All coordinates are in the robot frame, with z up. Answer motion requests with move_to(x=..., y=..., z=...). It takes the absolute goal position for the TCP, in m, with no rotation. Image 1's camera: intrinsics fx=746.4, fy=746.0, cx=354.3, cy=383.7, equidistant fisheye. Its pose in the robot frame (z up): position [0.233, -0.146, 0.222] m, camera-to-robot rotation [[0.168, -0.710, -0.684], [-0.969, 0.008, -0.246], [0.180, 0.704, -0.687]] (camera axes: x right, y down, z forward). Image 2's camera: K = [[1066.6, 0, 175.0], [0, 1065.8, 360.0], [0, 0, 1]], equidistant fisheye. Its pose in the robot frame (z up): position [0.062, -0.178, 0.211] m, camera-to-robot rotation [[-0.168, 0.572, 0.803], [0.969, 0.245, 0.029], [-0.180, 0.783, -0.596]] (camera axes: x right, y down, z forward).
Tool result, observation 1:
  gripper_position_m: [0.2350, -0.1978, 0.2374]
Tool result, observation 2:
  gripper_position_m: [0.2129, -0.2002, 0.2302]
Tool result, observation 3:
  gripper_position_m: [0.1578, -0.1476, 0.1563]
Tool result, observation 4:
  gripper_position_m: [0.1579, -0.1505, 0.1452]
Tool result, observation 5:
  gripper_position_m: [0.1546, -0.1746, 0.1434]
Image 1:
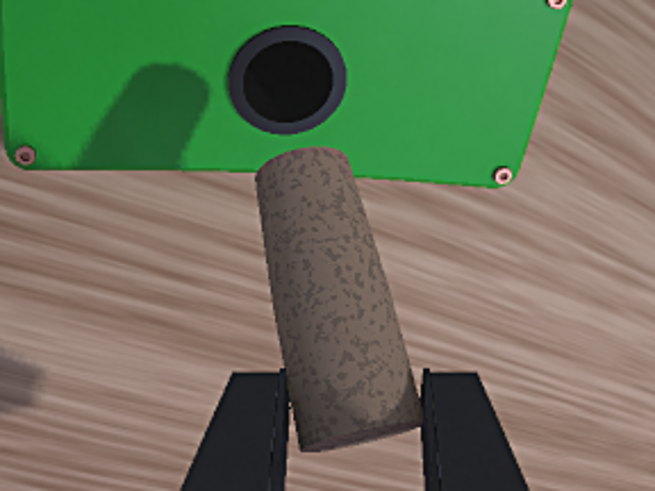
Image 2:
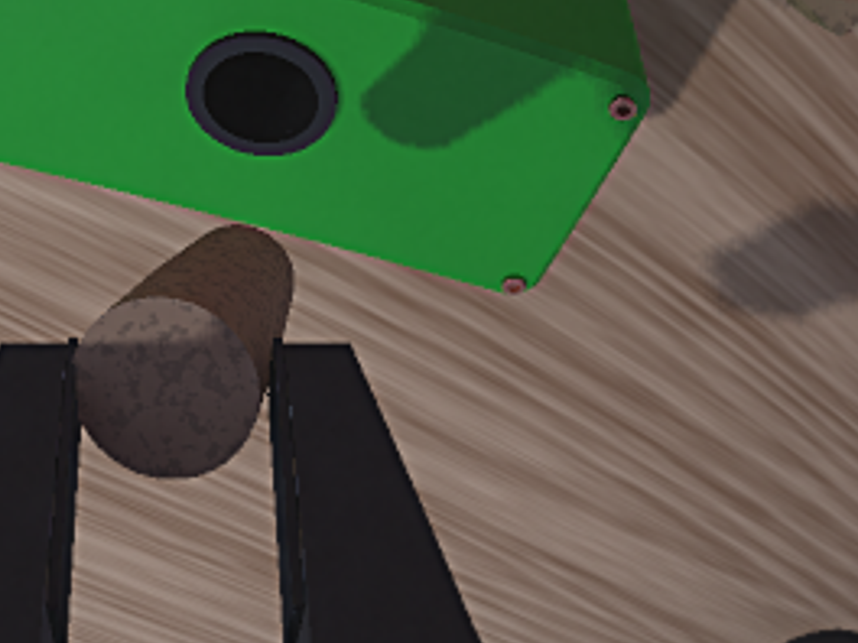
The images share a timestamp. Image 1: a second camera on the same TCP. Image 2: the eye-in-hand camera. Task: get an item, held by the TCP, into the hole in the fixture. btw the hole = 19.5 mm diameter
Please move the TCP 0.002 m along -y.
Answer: move_to(x=0.1546, y=-0.1766, z=0.1434)
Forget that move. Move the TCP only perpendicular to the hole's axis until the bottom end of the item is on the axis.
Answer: move_to(x=0.1545, y=-0.1767, z=0.1434)
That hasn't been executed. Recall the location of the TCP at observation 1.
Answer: [0.2350, -0.1978, 0.2374]
